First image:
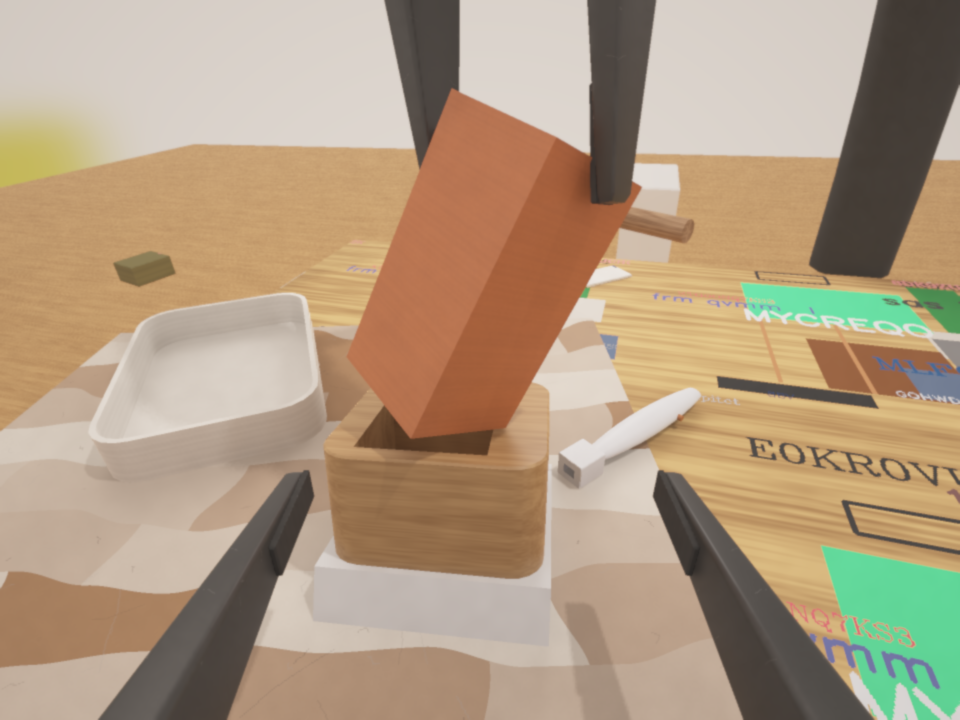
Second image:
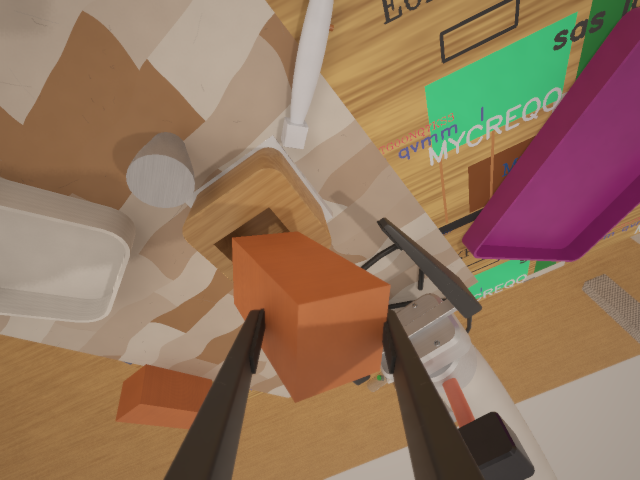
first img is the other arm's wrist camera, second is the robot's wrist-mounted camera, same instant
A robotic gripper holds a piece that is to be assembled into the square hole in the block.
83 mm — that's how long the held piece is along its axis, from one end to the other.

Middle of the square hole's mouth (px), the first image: (433, 421)
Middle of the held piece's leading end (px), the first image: (427, 393)
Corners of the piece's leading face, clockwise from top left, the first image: (346, 356), (439, 359), (505, 428), (410, 438)
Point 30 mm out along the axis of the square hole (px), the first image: (430, 335)
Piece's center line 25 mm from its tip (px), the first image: (459, 326)
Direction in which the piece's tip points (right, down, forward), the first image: [-0.42, 0.83, 0.37]
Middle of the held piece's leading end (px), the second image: (266, 266)
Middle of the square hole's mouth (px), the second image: (262, 249)
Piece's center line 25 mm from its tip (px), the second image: (283, 282)
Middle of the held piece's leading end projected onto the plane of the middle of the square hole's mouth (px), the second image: (266, 254)
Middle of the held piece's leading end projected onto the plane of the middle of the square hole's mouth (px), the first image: (428, 427)

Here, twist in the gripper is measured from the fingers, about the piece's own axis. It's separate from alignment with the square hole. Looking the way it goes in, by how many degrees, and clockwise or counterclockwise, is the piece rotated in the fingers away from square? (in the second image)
It's rotated 3° clockwise away from square.

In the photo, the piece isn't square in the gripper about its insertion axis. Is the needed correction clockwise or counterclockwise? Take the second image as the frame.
Counterclockwise

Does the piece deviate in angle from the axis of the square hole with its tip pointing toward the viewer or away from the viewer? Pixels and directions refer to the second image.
Away

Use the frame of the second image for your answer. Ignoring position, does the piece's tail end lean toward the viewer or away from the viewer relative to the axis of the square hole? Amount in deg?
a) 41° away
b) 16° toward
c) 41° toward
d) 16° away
b

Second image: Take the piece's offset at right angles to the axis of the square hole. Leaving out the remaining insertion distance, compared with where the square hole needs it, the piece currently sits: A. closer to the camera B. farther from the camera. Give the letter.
B

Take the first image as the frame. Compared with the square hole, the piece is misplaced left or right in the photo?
Left

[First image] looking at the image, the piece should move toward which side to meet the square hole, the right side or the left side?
the right side
